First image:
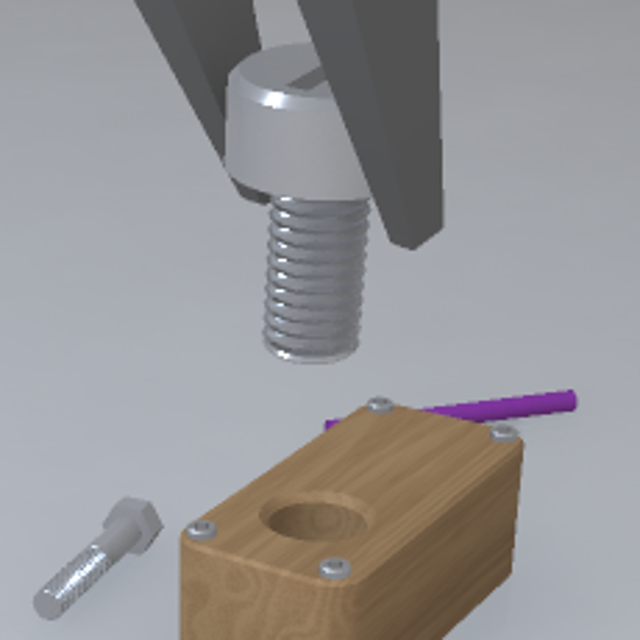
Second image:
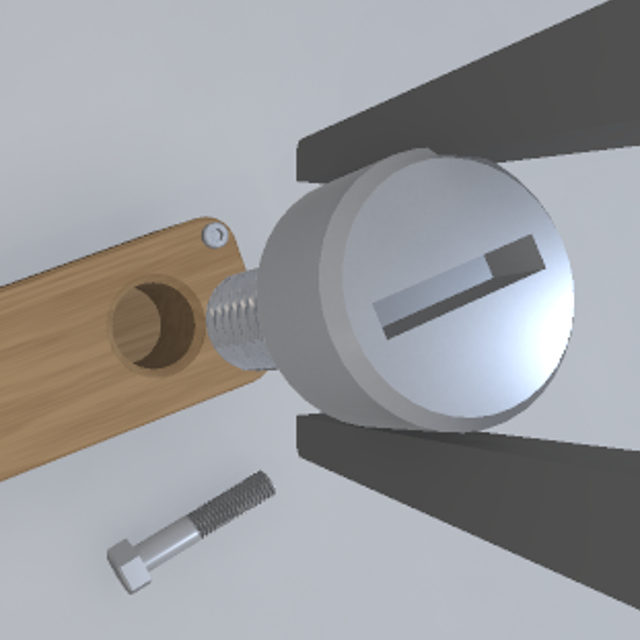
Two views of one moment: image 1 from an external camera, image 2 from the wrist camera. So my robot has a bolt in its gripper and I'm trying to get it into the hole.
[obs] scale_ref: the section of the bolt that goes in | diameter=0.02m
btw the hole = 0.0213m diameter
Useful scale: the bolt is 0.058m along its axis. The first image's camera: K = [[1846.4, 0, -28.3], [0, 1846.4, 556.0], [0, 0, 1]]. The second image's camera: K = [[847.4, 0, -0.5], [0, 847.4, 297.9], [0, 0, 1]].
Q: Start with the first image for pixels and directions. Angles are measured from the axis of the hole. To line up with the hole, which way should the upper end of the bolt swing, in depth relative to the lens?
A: Away from the lens
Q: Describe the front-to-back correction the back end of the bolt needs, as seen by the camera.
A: Leaning away from the camera
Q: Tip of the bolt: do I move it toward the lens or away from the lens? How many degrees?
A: Toward the lens, 5°
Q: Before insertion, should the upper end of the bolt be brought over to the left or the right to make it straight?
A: left
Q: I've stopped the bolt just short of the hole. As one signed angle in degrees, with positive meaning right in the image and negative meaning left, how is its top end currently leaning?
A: 2°
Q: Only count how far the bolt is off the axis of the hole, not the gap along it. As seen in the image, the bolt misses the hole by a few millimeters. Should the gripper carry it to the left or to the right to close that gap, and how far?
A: To the right, 3.1 mm
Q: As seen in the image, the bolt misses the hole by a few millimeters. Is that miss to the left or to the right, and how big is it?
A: To the left, 3.1 mm
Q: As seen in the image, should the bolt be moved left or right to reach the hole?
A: Right
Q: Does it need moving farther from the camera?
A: Yes.
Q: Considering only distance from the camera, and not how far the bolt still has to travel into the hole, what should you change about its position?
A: Move it farther from the camera
